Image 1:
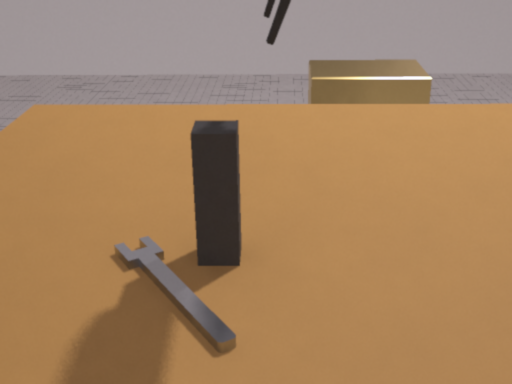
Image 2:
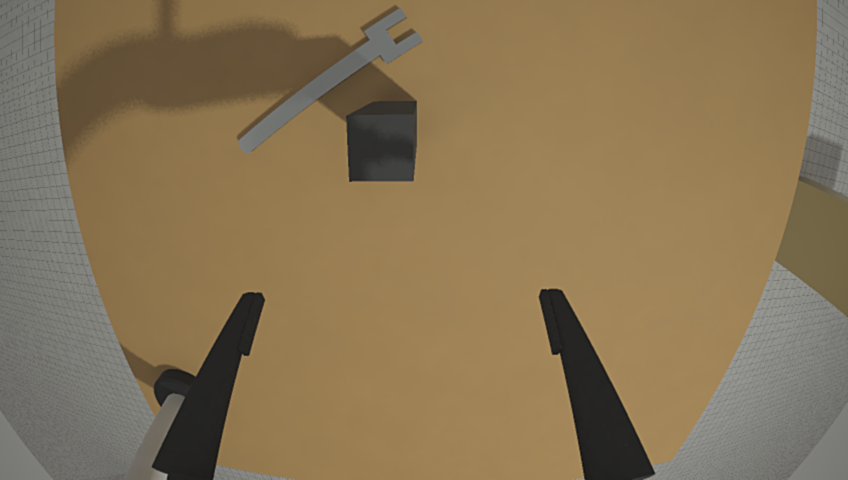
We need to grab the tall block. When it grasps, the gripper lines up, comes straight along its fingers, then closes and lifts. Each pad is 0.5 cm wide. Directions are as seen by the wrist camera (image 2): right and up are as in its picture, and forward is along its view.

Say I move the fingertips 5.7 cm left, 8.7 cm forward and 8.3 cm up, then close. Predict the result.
A finger hits the tall block on the way in.

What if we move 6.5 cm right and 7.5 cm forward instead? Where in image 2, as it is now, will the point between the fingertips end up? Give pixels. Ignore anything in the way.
[525, 275]

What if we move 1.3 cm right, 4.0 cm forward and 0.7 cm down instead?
[433, 298]

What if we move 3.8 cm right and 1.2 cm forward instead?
[500, 291]
